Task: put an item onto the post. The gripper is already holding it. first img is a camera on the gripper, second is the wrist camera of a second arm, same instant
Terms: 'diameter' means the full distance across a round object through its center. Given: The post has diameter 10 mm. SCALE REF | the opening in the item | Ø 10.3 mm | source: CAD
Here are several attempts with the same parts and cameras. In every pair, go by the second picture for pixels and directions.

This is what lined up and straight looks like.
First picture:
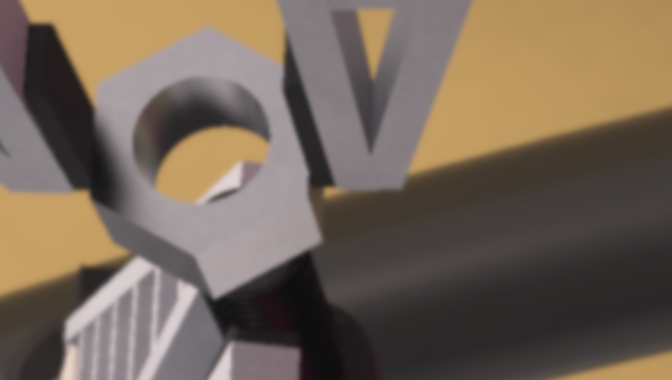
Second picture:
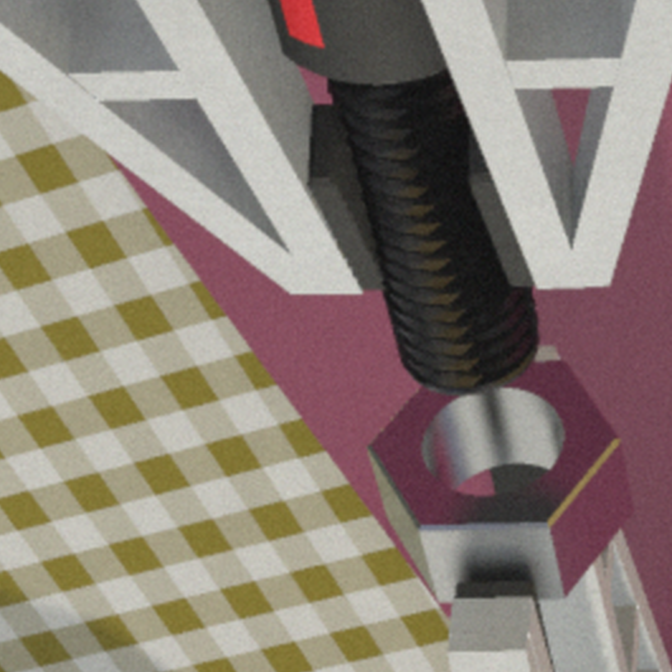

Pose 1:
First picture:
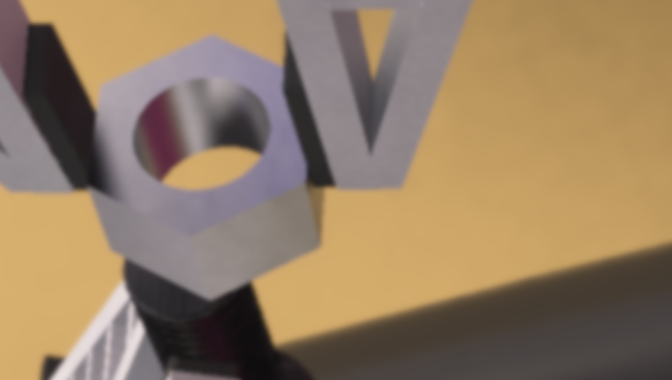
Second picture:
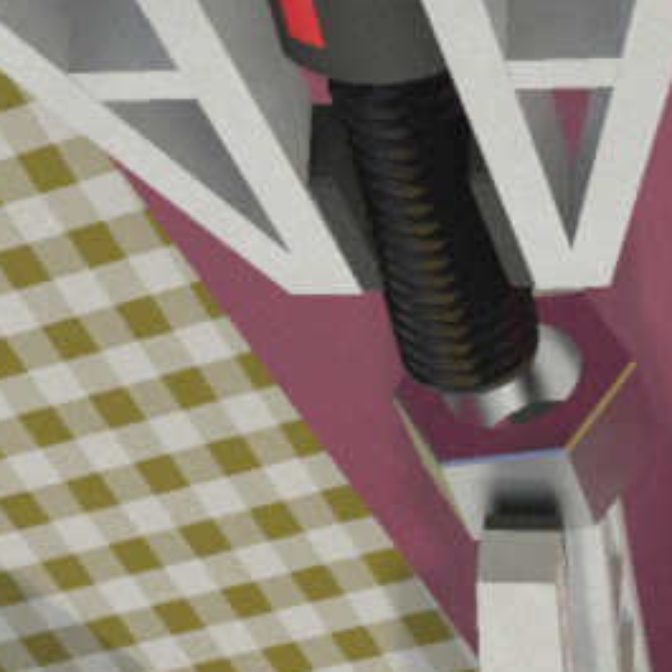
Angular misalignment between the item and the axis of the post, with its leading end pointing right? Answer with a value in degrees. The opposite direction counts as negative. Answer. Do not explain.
-7

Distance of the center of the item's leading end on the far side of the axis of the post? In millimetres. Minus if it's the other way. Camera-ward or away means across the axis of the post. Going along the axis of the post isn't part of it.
3.9

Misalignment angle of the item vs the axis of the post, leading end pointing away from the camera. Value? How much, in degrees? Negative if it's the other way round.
2

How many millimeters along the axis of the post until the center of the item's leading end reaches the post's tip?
7.7 mm

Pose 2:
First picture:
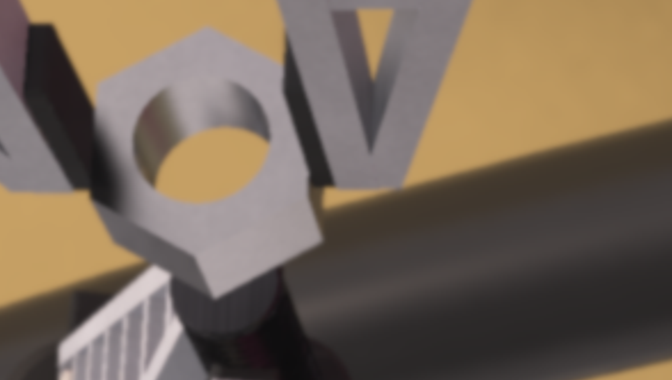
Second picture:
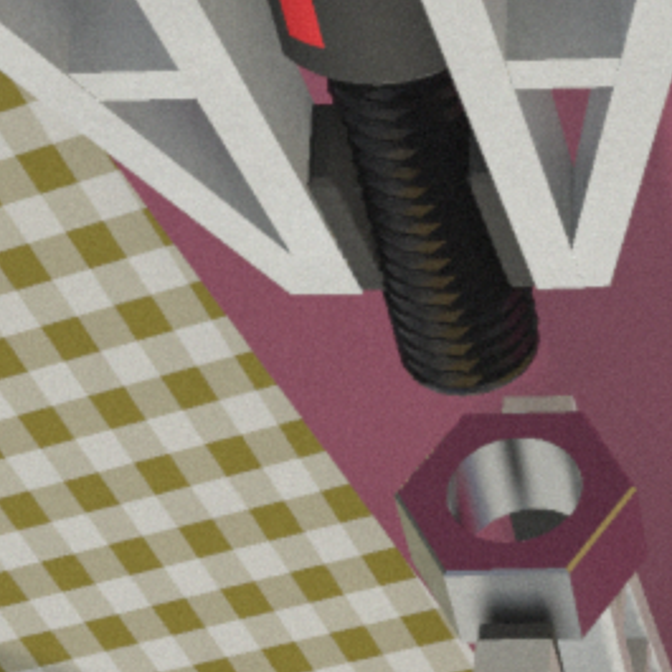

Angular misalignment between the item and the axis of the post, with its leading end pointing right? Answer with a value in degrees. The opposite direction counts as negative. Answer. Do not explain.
0

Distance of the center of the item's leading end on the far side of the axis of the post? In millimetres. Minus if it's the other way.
3.0

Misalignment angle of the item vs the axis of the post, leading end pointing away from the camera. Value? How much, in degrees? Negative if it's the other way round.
0

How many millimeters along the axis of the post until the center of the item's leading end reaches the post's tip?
19.0 mm

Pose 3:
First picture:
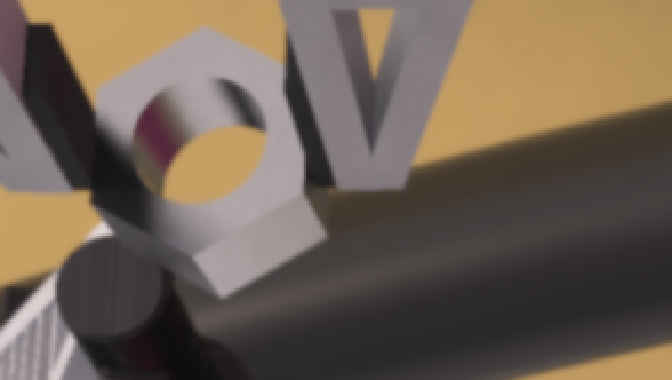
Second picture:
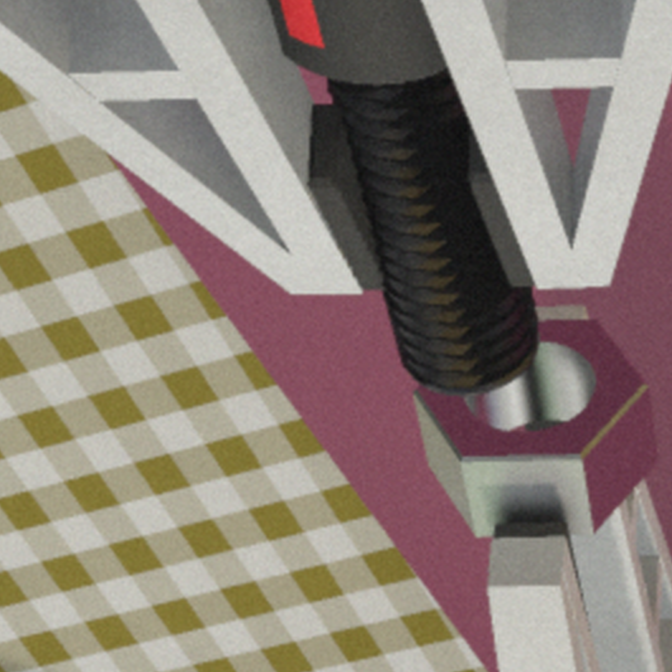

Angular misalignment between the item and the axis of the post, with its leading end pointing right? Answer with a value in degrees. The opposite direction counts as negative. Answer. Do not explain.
2

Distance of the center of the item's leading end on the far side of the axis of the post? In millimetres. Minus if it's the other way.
12.9

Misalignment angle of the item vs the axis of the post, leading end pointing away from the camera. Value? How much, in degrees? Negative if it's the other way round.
5

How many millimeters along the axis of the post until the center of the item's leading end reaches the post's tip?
18.9 mm
